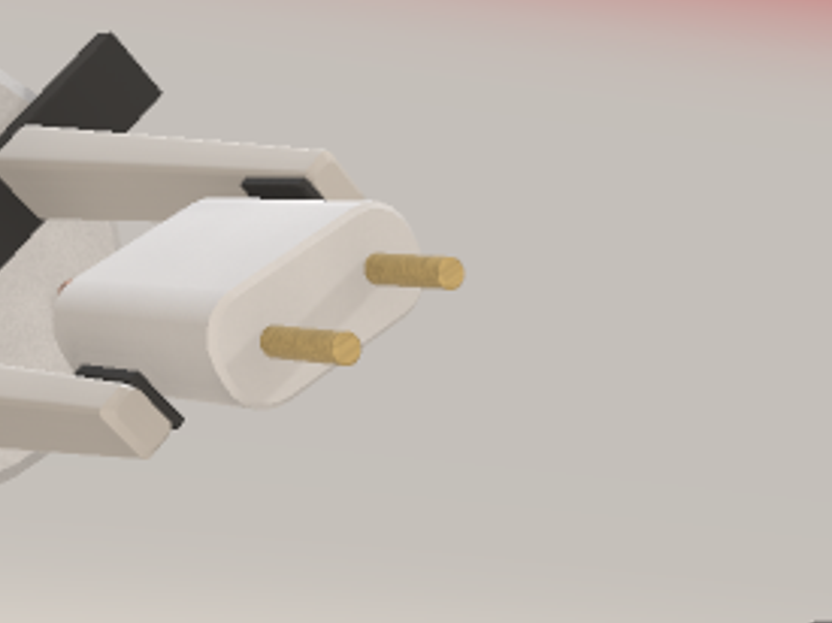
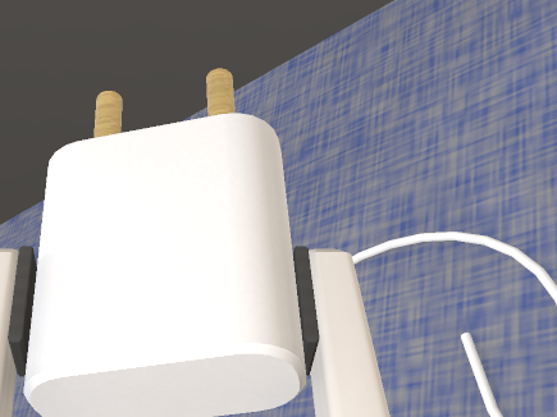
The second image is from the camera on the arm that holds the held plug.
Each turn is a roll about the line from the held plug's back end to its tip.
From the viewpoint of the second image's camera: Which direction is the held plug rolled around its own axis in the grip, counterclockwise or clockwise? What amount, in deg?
Counterclockwise, 15°
